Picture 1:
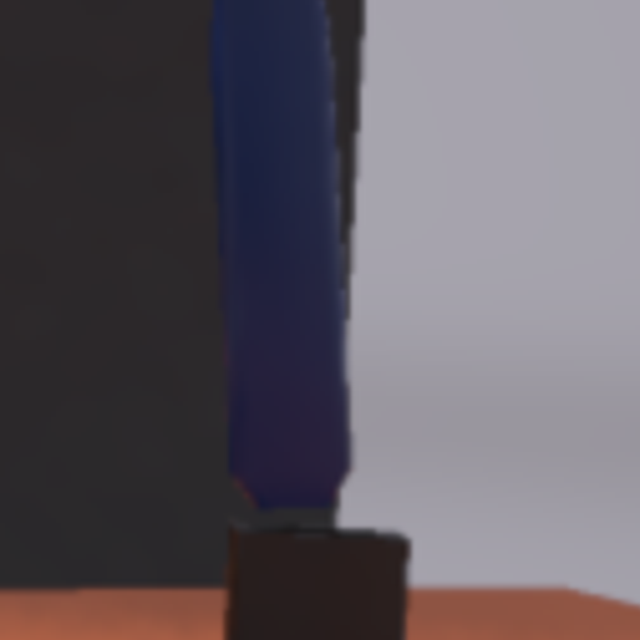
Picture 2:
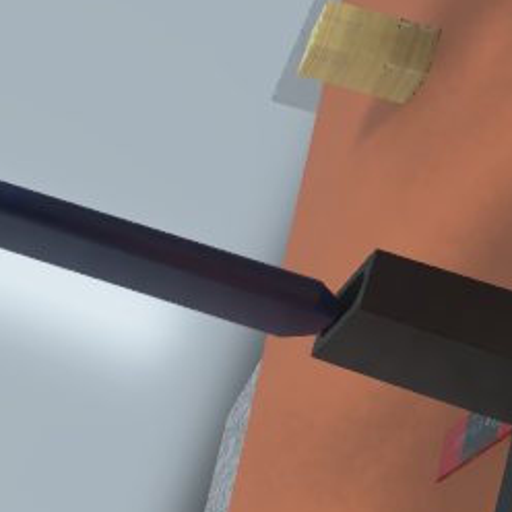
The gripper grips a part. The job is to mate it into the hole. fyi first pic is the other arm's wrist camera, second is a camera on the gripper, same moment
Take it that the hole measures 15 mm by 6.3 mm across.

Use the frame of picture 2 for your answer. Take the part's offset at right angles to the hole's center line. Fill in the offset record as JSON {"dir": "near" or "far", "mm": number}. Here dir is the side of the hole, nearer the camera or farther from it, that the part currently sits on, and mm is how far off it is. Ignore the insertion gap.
{"dir": "near", "mm": 4.1}
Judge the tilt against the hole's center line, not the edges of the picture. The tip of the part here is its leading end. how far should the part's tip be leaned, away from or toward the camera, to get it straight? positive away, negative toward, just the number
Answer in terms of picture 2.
-7°
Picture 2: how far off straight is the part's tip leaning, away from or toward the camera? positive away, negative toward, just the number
+7°
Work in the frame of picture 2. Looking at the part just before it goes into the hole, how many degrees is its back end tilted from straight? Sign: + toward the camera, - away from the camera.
+7°
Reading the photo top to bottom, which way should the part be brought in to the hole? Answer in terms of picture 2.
Toward the top
